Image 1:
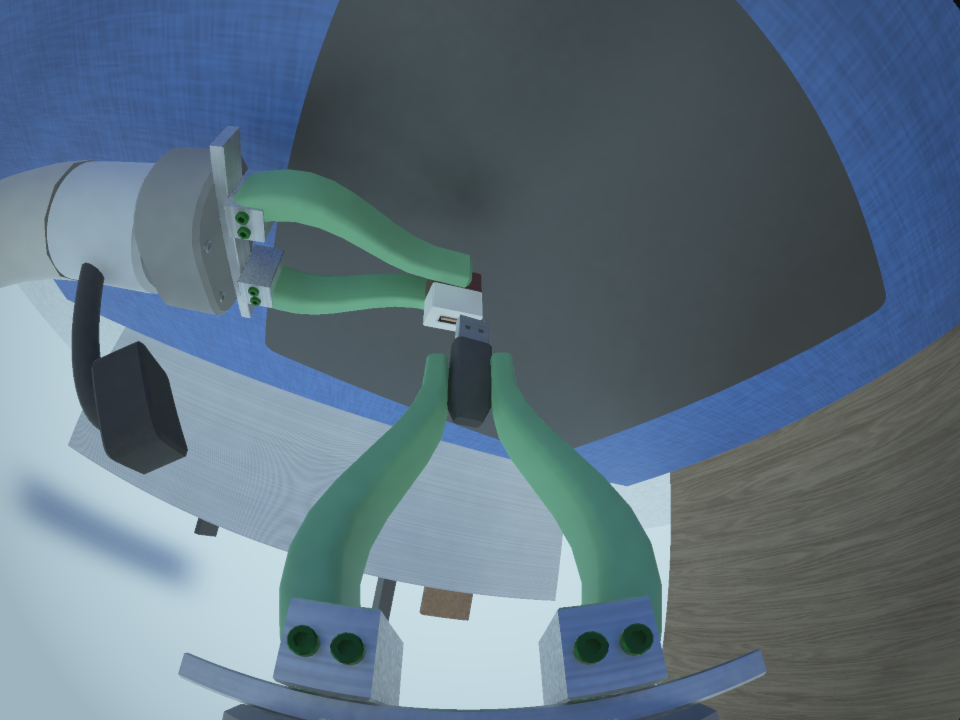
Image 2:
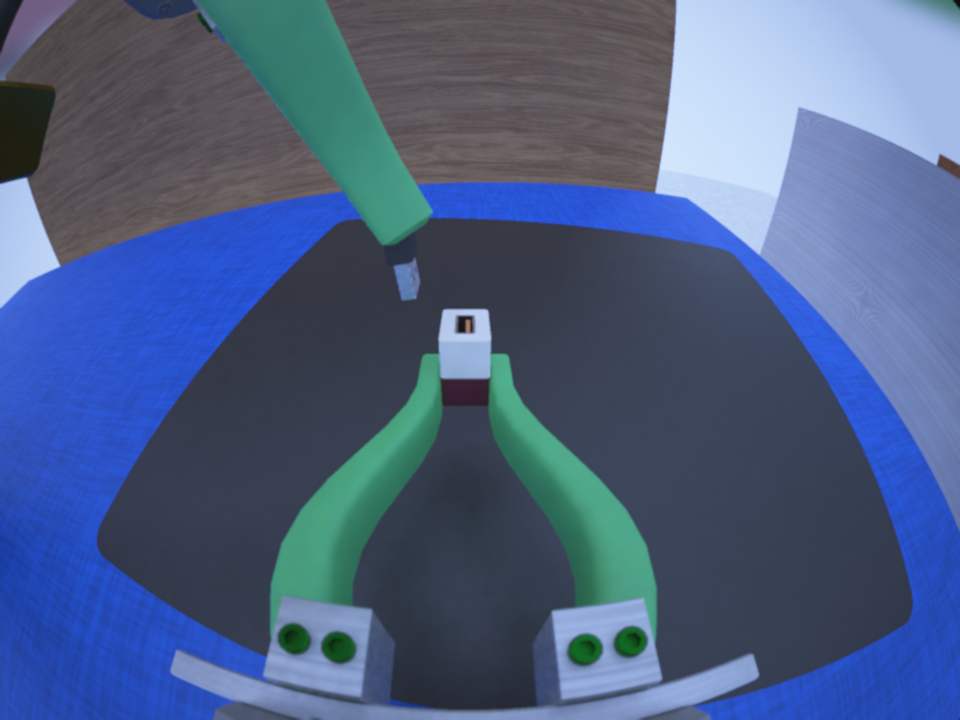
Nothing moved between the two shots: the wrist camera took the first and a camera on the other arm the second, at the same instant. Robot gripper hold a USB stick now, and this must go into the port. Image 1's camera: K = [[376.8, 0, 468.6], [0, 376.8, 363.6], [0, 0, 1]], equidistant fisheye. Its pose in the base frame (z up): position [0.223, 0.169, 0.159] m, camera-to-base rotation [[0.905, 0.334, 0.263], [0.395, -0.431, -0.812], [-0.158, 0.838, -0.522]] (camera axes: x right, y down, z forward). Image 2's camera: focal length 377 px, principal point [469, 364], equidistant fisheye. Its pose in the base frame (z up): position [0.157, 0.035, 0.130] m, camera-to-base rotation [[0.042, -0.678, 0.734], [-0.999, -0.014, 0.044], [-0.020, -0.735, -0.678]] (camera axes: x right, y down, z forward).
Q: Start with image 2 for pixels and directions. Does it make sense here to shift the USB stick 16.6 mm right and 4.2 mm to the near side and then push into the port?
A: No. Swing the USB stick's rear end 8 deg right and 5 deg to the far side, pivoting on its tip. Then make that move, and push it straight in.

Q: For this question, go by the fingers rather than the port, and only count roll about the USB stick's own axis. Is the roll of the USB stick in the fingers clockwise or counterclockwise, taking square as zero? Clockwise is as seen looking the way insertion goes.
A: clockwise
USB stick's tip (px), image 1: [472, 321]
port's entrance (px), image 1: [452, 320]
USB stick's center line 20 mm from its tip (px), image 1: [470, 363]
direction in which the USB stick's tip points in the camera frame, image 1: [0.04, -0.81, 0.59]
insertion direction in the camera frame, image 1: [-0.01, -0.89, 0.45]
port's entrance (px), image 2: [465, 324]
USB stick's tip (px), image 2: [411, 291]
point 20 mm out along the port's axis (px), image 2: [464, 263]
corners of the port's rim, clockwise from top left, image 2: [458, 316], [472, 315], [472, 332], [457, 332]
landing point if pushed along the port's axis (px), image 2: [413, 320]
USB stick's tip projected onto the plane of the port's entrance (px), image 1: [472, 300]
